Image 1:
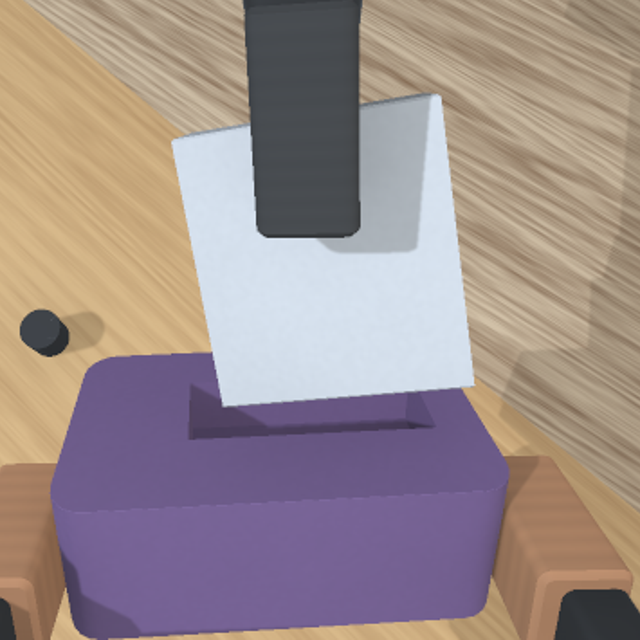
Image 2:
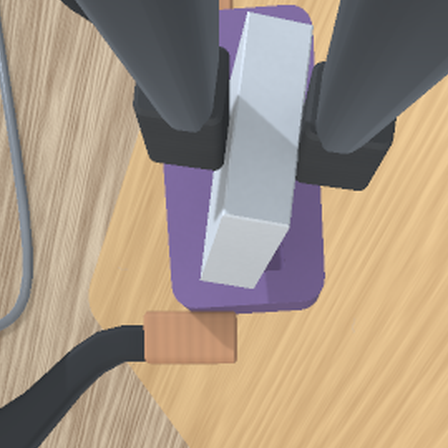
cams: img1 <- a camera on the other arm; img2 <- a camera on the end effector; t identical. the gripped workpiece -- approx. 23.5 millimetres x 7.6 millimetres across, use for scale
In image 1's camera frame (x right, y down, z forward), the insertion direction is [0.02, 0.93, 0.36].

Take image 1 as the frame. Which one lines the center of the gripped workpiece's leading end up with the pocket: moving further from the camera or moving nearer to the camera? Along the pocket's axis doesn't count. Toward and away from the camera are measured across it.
further

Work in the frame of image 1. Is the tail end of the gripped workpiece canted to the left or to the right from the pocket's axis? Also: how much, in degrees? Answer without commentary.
left, 10 degrees

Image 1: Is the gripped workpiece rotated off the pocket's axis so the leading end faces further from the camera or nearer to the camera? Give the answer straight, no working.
nearer

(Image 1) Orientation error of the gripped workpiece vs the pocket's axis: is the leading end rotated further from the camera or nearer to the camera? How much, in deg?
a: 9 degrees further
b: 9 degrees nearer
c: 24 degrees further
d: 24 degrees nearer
b

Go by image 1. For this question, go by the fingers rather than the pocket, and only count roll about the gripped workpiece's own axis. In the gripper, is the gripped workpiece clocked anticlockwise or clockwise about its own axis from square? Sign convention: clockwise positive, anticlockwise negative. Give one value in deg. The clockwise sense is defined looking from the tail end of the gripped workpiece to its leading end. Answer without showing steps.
0

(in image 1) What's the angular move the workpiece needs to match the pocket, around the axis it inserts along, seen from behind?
11 degrees counterclockwise
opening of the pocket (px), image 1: (306, 404)
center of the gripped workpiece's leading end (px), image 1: (343, 379)
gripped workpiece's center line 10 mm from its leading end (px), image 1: (329, 284)
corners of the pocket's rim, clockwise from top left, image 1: (190, 383), (409, 373), (437, 427), (188, 439)
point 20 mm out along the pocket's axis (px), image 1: (310, 229)
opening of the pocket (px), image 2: (249, 185)
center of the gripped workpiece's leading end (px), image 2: (236, 204)
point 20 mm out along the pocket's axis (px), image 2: (244, 149)
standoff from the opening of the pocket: 4.4 mm
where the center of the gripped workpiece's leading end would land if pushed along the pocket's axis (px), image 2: (238, 210)
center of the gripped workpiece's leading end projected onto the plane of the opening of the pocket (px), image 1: (342, 414)

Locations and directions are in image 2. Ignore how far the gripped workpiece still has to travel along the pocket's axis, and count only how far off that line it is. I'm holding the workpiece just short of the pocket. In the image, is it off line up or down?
down

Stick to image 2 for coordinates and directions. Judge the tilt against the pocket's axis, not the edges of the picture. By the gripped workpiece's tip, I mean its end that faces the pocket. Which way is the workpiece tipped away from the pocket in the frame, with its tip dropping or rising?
dropping

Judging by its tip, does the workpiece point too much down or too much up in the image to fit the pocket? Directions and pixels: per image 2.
down
